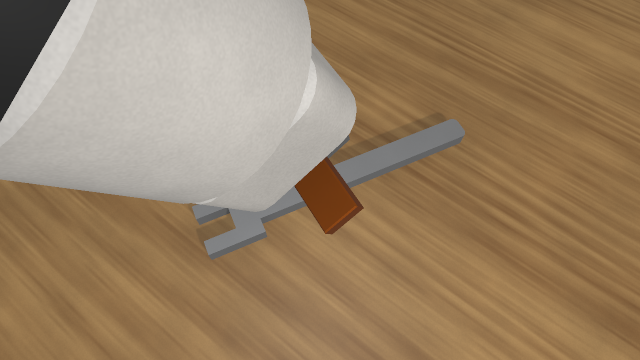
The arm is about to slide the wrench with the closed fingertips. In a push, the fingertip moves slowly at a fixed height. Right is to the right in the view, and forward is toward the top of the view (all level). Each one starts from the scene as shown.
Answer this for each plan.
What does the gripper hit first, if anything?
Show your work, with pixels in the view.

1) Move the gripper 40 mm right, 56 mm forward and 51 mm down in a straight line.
Path of the gripper's tip: [333, 143] to [393, 113]
Height above the table: 72 mm to 20 mm
Nothing is in the way.
Answer: Nothing

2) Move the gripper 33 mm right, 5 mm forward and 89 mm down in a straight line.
Path of the gripper's tip: [333, 143] to [380, 213]
Height above the table: 72 mm to -18 mm
After 73 mm, a finger hits the table at [366, 212].
Answer: The table

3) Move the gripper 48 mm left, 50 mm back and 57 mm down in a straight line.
Path of the gripper's tip: [333, 143] to [237, 285]
Height above the table: 72 mm to 15 mm
Nothing is in the way.
Answer: Nothing
